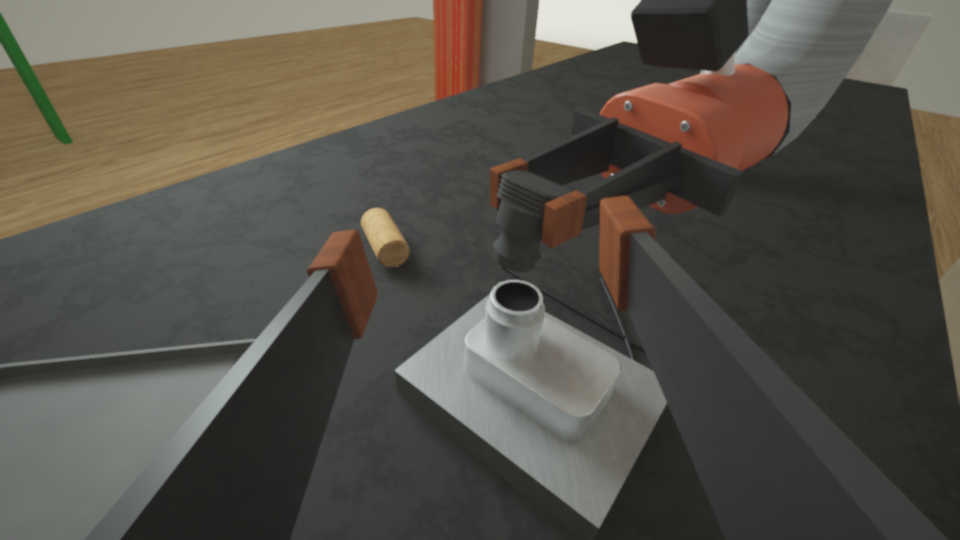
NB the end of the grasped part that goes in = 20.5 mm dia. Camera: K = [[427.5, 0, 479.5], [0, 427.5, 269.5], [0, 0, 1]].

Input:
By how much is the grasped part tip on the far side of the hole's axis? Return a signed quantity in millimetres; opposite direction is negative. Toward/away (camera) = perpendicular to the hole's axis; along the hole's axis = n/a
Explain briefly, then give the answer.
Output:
Leading end at (513, 261), hole at (517, 296)
Gap along the axis ≈ 20.7 mm
Pushed straight in, it lands at (510, 293)
Its miss has a component of 1.8 px away from the camera
Scale that way ≈ 1.27 px/mm
Offset = 1.8 / 1.27 = 1.4 mm
Answer: 1.4

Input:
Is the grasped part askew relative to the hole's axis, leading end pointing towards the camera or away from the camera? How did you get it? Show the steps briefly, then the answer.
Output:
Leading end at (513, 261)
30 mm back along its center line: (530, 205)
If it were straight, that would be at (520, 208)
The difference has a component of 5.3 px away from the camera
At about 1.1 px/mm, that's 5.3 / 1.1 = 4.8 mm
Its back end leans asin(4.8 / 30) = 9° that way, so its leading end points towards the camera
Answer: Towards

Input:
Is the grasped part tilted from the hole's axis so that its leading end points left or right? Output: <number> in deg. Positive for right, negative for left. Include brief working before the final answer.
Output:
Leading end at (513, 261)
30 mm back along its center line: (530, 205)
If it were straight, that would be at (520, 208)
The difference has a component of 10.1 px right
At about 2.23 px/mm, that's 10.1 / 2.23 = 4.5 mm
Its back end leans asin(4.5 / 30) = 9° that way, so its leading end points left
Answer: -9
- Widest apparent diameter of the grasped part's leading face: 40 px
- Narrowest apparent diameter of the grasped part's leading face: 18 px
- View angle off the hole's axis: 49°
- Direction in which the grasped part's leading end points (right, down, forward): [-0.22, 0.85, 0.49]
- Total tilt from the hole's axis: 13°
